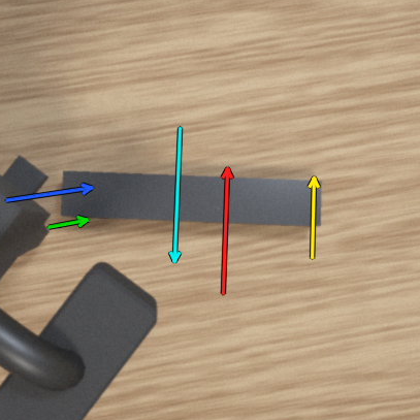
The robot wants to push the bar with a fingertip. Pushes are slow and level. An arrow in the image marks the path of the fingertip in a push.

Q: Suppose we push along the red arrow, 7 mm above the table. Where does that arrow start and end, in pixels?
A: From (223, 293) to (227, 169)

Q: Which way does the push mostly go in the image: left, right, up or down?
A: up

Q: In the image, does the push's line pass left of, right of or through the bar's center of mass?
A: Right of it

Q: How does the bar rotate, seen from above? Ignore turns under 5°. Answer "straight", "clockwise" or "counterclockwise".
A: counterclockwise
